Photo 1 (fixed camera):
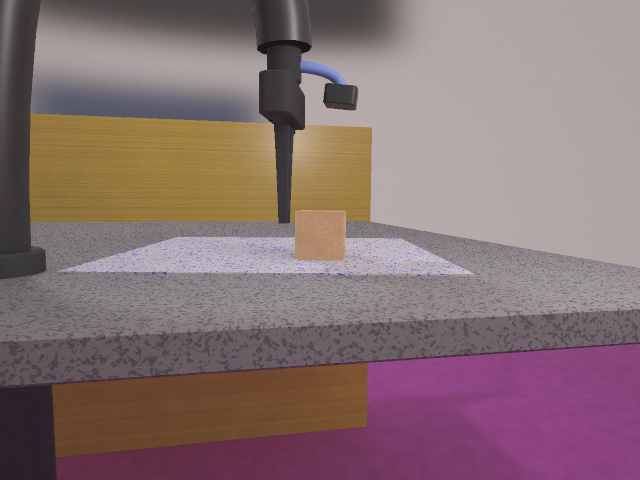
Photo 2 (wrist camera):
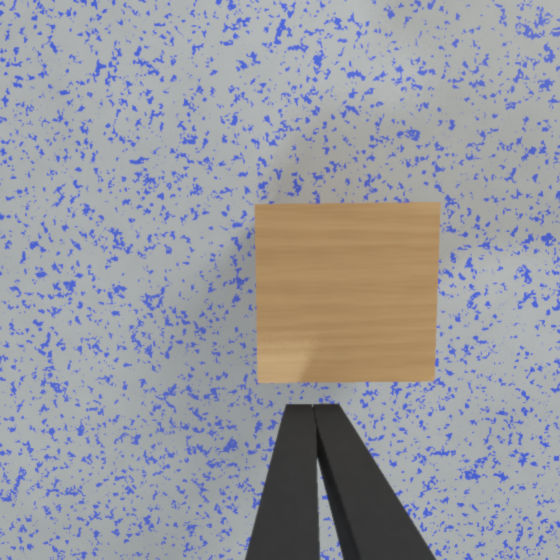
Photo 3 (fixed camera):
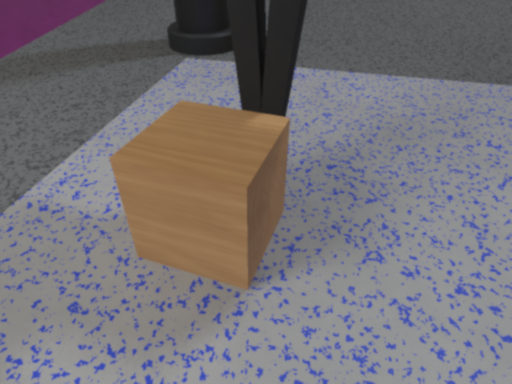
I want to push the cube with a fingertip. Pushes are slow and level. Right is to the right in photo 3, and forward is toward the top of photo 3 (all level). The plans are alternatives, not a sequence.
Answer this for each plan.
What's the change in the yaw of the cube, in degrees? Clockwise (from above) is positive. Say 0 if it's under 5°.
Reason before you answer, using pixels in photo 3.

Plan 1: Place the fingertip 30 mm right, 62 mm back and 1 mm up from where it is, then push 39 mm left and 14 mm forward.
Center of mass: (212, 189)
Path: (341, 193) to (245, 172)
The line of the push goes through the center of mass.
That leaves almost no lever to turn it.
Answer: 0

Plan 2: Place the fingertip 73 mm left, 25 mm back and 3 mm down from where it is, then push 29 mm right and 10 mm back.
Center of mass: (212, 189)
Path: (115, 150) to (171, 162)
The line of the push goes through the center of mass.
That leaves almost no lever to turn it.
Answer: 0

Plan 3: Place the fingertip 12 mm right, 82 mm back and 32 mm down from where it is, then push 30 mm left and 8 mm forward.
Center of mass: (212, 189)
Path: (294, 285) to (223, 269)
Looking along the push, its line passes 29 mm left of the center of mass.
Pushing on the left turns it clockwise.
Answer: 28

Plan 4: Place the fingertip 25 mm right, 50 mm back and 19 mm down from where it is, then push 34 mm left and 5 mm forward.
Center of mass: (212, 189)
Path: (319, 211) to (246, 204)
Looking along the push, its line passes 1 mm left of the center of mass.
That leaves almost no lever to turn it.
Answer: 0

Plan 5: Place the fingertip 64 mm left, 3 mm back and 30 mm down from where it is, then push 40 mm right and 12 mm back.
Center of mass: (212, 189)
Path: (154, 171) to (221, 184)
Looking along the push, its line passes 27 mm left of the center of mass.
Pushing on the left turns it clockwise.
Answer: 37
